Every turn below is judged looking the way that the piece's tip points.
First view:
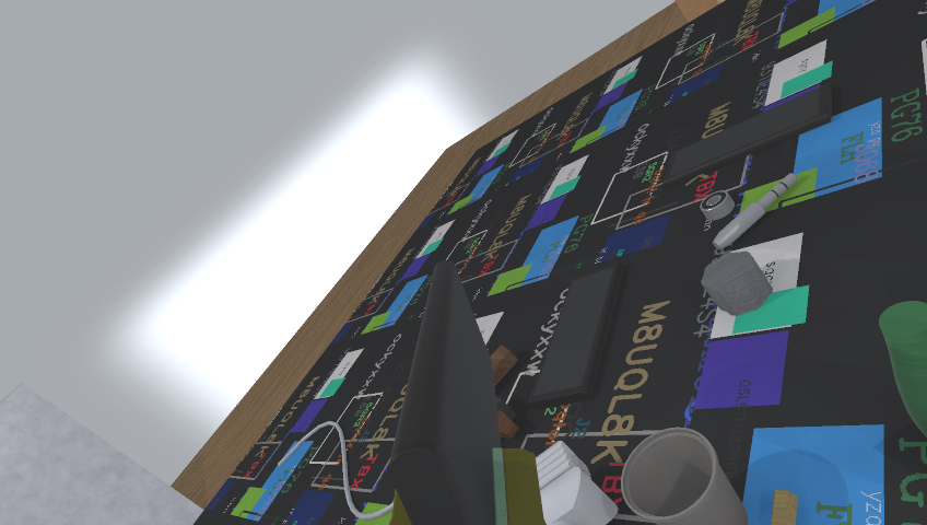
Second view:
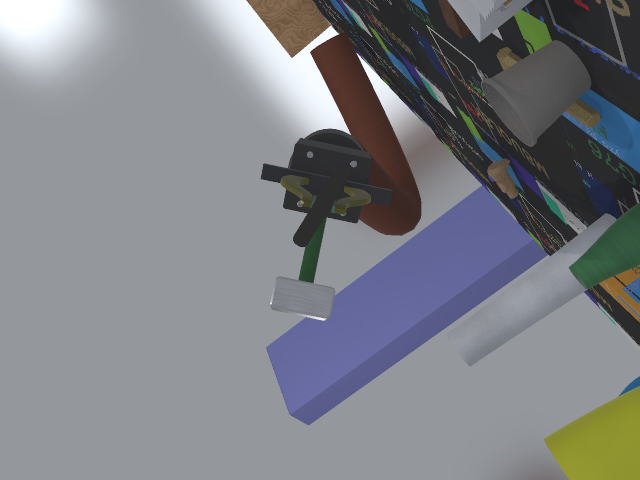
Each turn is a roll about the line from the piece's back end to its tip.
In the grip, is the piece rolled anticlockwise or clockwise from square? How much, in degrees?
20° anticlockwise
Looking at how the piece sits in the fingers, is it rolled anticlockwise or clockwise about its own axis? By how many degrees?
20° anticlockwise
